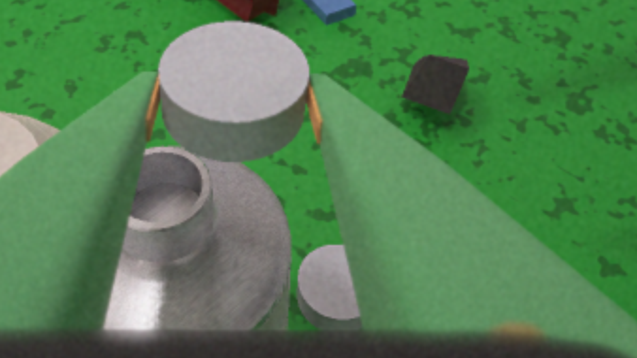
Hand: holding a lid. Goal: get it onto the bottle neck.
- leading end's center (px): [233, 108]
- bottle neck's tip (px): [159, 185]
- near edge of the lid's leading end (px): [241, 162]
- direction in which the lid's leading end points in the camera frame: [-0.03, 0.77, 0.63]
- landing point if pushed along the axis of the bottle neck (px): [235, 177]
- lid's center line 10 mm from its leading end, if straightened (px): [231, 72]
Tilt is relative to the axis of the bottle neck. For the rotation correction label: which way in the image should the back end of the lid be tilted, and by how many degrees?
Left, 2°
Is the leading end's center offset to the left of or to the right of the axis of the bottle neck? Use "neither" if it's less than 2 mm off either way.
right
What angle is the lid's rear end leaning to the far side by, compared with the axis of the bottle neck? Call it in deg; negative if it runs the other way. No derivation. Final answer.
1
